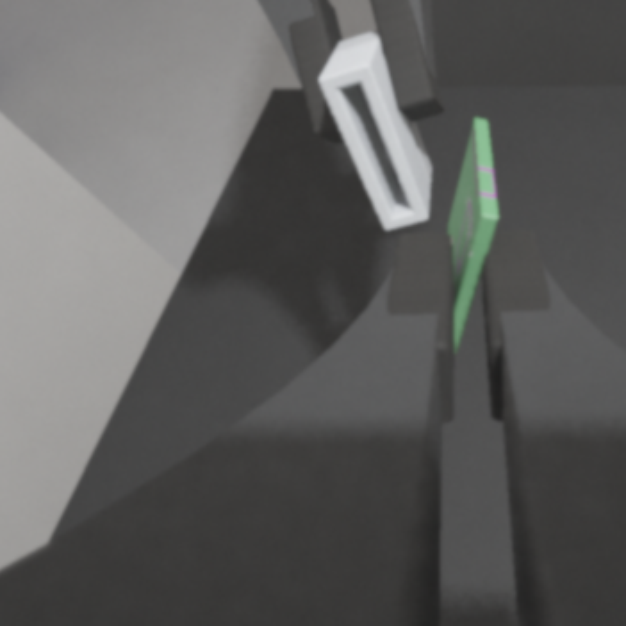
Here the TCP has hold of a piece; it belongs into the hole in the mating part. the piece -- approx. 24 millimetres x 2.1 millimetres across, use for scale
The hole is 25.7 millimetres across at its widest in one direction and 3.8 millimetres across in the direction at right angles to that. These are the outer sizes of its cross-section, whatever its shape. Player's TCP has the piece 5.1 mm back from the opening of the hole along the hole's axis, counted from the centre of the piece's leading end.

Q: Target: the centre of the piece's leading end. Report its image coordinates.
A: (464, 182)
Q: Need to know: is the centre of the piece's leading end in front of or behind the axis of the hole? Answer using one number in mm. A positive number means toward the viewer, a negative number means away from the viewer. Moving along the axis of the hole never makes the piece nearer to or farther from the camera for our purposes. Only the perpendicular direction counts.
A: -0.5
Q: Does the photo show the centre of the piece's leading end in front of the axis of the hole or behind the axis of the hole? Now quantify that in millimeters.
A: 0.5 mm behind
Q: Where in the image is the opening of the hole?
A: (377, 155)
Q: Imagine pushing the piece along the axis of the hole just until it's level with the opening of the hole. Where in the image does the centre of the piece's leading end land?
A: (464, 169)
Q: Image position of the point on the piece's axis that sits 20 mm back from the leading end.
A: (466, 243)
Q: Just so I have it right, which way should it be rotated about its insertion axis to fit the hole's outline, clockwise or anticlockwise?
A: Anticlockwise
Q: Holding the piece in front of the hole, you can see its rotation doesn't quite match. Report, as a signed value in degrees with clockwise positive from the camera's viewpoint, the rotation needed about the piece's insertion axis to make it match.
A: -29 degrees
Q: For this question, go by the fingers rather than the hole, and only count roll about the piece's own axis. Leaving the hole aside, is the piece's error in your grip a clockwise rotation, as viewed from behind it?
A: Yes
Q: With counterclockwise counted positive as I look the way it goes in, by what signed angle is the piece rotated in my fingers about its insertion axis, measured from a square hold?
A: -15°
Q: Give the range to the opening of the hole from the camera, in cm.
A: 11.1 cm
